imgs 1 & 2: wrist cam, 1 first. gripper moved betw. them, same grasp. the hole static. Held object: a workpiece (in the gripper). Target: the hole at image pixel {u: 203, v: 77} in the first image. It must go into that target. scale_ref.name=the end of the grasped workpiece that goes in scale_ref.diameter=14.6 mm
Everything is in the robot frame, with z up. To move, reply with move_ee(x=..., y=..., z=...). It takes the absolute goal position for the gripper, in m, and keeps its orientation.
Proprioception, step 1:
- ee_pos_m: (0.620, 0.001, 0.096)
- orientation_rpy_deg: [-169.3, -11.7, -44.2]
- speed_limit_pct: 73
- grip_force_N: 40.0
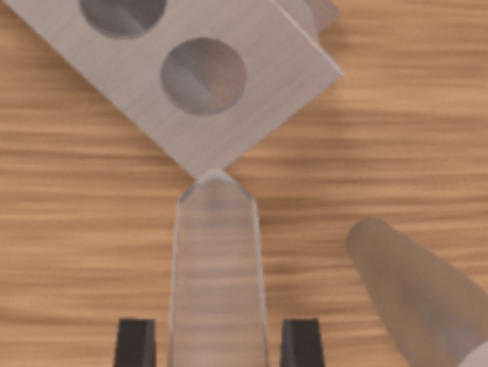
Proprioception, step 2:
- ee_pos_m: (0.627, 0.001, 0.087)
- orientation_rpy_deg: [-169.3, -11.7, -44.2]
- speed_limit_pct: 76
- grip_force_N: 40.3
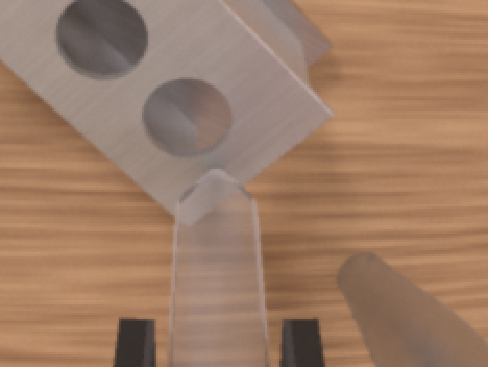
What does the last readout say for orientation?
[-169.3, -11.7, -44.2]

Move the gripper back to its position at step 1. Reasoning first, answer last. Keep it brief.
Now at (0.627, 0.001, 0.087)
Move by (-0.007, 0.000, 0.009)
x: 0.627 - 0.007 = 0.620
y: 0.001 + 0.000 = 0.001
z: 0.087 + 0.009 = 0.096
Answer: move_ee(x=0.620, y=0.001, z=0.096)
